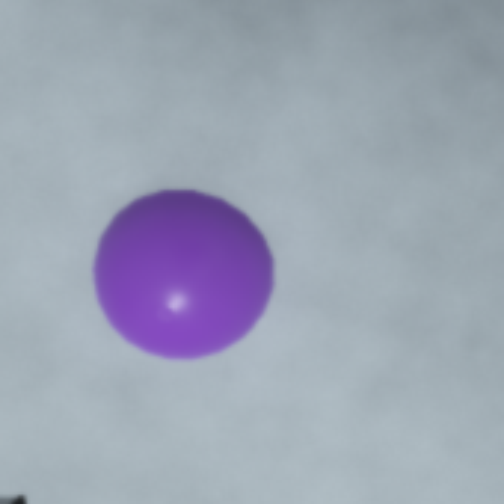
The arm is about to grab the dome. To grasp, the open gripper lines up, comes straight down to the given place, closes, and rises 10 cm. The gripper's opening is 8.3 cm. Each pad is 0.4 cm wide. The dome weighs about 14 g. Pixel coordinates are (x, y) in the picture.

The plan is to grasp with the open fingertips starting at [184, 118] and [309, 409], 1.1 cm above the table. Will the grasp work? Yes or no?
No
